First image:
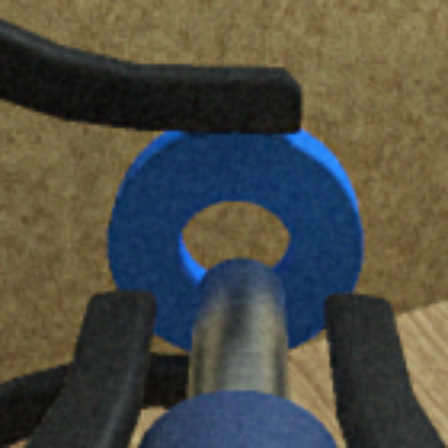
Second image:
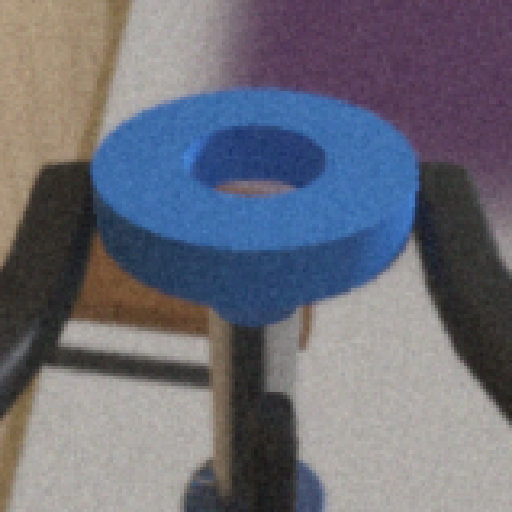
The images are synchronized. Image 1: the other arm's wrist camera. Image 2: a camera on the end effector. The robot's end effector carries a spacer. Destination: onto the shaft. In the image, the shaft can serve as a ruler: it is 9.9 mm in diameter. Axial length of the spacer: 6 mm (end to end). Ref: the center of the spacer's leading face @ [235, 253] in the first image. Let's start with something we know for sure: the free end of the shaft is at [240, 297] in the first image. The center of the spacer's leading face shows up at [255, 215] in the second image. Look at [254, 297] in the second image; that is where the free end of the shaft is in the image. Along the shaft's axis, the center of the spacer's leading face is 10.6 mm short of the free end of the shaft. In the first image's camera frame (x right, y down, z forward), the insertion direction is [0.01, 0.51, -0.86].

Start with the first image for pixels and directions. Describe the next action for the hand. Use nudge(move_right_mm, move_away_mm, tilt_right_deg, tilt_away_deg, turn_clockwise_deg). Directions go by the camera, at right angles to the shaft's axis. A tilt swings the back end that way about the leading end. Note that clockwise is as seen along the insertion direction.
nudge(0.7, 0.0, 0, 0, 0)
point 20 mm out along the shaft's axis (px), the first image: [241, 221]
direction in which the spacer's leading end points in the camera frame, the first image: [0.00, 0.51, -0.86]
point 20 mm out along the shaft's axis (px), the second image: [254, 128]
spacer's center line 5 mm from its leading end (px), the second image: [255, 172]
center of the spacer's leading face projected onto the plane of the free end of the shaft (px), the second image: [254, 301]
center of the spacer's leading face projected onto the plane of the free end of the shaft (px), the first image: [234, 297]
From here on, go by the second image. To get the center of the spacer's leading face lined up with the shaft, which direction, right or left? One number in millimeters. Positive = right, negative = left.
0.0
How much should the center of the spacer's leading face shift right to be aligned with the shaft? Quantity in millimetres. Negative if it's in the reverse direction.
0.0
